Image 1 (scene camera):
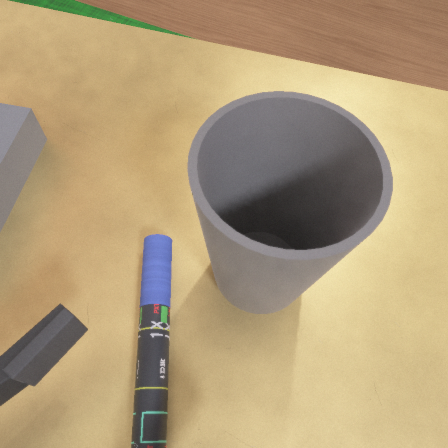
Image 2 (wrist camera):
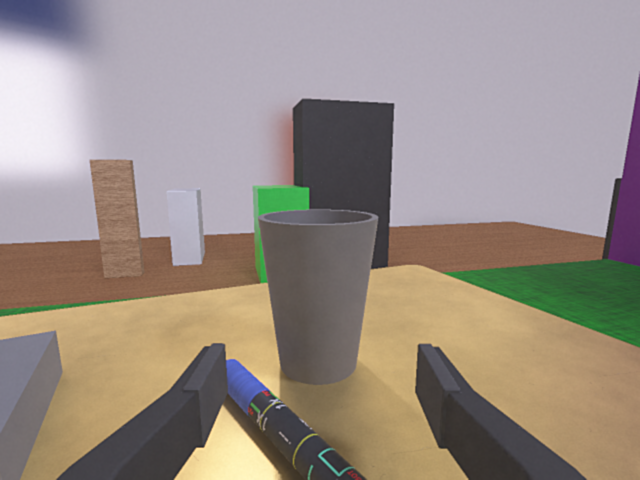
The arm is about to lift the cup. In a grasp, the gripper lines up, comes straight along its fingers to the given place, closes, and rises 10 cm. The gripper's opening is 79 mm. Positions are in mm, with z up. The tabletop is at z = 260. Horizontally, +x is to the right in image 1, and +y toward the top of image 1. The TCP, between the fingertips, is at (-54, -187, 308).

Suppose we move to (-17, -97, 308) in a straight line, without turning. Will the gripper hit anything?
Yes
